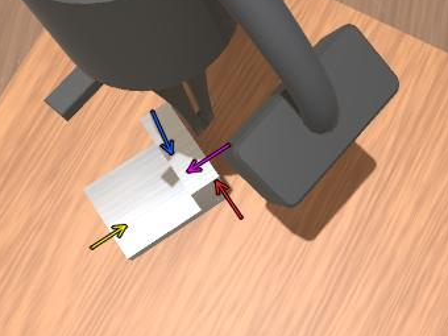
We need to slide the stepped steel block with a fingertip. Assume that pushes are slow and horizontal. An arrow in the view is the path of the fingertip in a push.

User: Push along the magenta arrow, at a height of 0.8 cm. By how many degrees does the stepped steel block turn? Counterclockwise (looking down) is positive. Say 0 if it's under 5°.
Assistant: 0
